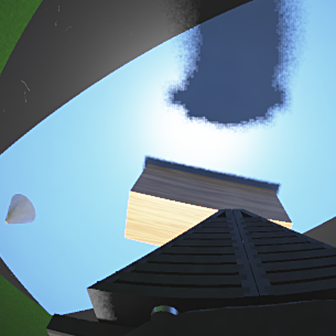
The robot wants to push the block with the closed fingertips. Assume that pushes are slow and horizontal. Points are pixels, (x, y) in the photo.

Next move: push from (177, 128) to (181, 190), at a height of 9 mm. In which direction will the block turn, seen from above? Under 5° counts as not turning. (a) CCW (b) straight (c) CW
a

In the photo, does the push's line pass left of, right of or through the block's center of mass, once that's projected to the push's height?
Left of it

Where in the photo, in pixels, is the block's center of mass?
(207, 212)
